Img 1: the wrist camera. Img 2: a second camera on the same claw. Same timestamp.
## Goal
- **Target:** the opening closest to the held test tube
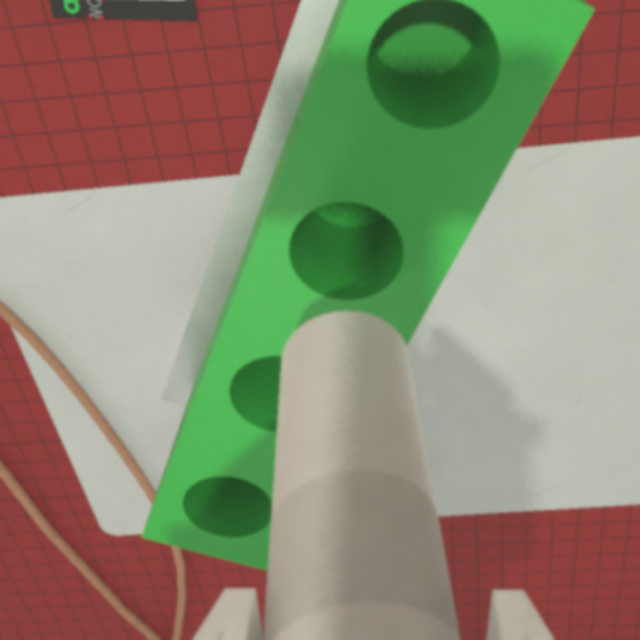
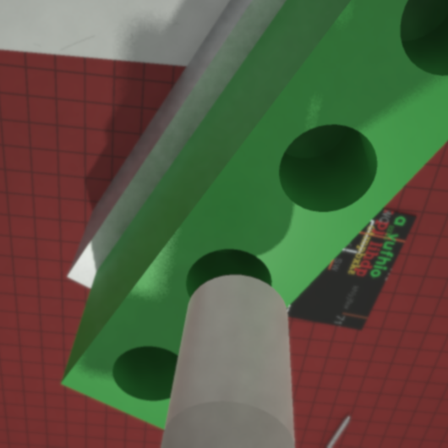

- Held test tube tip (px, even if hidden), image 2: (237, 313)
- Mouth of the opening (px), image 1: (346, 253)
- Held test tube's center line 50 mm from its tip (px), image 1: (358, 582)
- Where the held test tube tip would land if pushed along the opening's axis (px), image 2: (234, 257)
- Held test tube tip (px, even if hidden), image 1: (345, 359)
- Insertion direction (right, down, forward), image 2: [0.02, -0.50, 0.87]
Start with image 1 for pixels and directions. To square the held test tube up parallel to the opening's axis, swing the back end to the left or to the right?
Left
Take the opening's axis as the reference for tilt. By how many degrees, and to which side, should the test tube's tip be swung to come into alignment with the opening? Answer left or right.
4.6 degrees, right
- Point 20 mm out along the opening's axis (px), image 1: (342, 302)
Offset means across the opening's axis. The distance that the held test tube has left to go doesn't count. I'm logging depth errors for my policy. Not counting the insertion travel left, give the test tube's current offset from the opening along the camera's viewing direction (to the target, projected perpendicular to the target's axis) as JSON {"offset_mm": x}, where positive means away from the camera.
{"offset_mm": 10.4}
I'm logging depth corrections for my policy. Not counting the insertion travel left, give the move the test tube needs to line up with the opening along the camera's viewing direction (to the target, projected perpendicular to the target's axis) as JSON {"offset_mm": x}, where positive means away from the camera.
{"offset_mm": -10.4}
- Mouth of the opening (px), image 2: (228, 284)
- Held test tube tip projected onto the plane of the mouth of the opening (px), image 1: (349, 290)
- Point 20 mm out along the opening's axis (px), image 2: (230, 328)
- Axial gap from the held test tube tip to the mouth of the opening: 25.5 mm
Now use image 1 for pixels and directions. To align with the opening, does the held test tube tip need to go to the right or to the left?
Left
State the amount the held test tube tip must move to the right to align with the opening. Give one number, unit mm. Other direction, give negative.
-1.4
